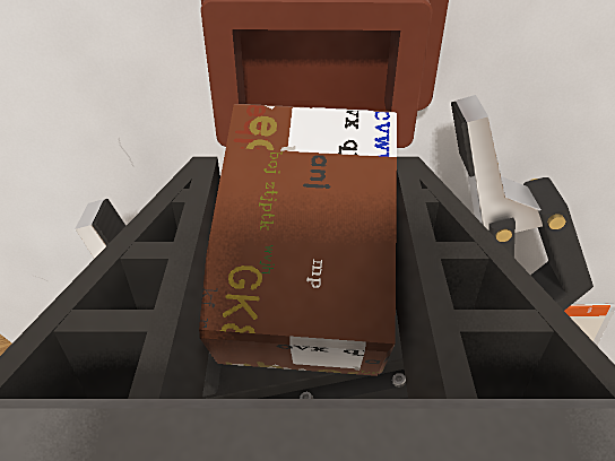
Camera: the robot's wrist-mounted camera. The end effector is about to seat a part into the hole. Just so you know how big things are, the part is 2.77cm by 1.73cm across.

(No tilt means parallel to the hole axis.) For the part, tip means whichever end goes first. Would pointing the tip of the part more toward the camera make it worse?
Yes
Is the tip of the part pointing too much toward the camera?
Yes
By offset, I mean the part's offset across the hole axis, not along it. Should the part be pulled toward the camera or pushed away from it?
pulled
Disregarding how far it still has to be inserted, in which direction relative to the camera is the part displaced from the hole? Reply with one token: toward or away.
away
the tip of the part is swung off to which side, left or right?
right
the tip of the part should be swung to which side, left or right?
left
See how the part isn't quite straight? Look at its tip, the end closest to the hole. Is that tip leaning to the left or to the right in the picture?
Right
